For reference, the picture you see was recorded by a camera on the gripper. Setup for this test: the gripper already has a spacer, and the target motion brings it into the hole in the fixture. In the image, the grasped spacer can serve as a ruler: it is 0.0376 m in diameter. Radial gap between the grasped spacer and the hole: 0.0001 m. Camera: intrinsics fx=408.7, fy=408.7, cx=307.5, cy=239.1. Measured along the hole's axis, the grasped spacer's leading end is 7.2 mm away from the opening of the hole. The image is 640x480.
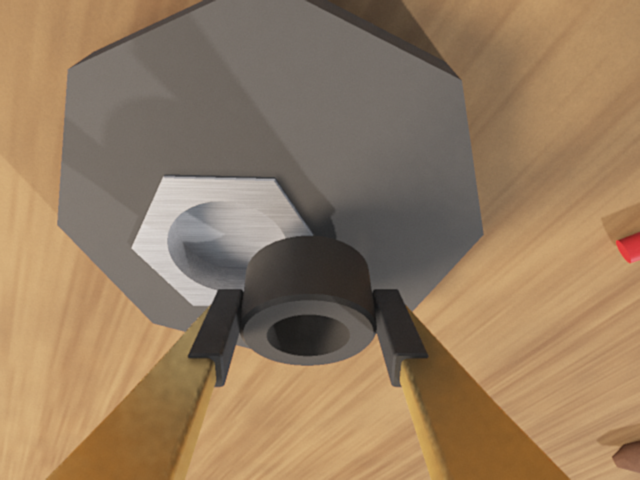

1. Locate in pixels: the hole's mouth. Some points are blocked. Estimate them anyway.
(228, 251)
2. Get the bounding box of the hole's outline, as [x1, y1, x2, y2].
[167, 201, 287, 292]
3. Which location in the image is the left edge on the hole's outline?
(167, 244)
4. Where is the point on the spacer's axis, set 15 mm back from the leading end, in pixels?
(308, 319)
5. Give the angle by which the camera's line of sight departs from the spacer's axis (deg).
53
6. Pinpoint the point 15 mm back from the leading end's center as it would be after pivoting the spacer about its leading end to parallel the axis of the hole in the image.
(307, 315)
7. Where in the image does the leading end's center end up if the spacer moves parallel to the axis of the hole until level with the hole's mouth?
(307, 261)
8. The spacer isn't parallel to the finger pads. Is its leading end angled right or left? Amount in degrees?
1° left
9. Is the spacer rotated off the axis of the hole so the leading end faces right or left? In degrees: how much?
2° left
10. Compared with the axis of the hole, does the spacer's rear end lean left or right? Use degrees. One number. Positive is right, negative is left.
2
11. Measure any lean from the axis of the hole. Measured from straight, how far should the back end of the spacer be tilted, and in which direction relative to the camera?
8°, toward the camera
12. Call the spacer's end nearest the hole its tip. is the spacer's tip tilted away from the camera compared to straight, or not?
no
